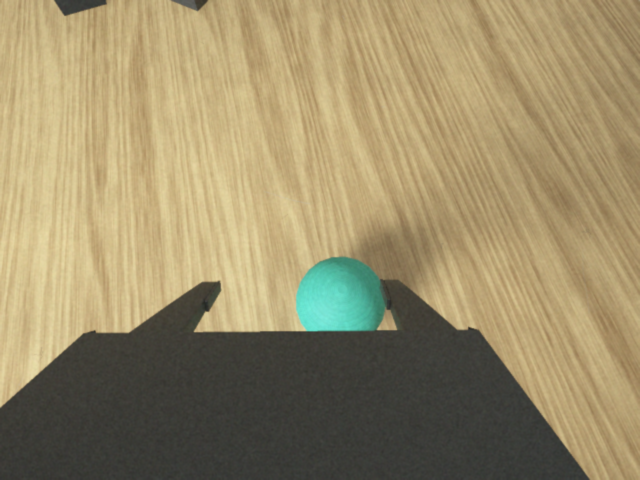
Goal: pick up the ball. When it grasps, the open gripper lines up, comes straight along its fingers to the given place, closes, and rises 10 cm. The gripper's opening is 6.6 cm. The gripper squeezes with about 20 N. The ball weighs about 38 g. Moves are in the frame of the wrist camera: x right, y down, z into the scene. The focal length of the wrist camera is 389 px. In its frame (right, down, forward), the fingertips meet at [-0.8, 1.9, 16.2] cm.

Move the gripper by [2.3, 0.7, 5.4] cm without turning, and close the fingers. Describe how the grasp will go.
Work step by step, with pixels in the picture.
Open fingertips: [288, 287] and [407, 285]
Their height above the table: 2.8 cm
Way in: clear.
The fingers overlap it by 2.6 cm from their tips.
Width at the pads: 4.7 cm
Once gripped, the pads press on it about 20° from head-on.
Weight: about 38 g
Center of mass: [340, 301]
The pads can hold that.
Answer: It's held firmly, and lifts cleanly.

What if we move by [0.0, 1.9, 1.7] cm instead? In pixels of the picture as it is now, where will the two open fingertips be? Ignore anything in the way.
[230, 322] and [374, 321]

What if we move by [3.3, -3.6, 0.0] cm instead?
[301, 198] and [460, 196]
